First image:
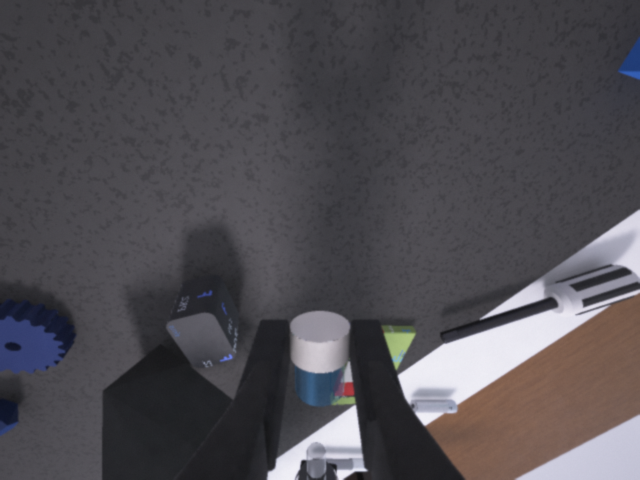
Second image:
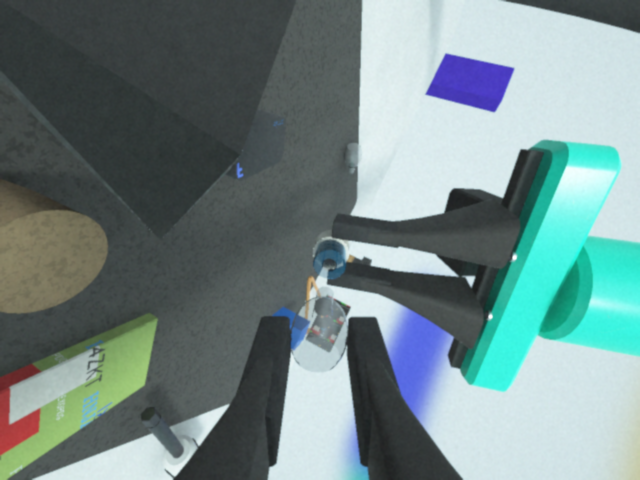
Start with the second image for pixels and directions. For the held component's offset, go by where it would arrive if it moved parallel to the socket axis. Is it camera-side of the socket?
Yes.
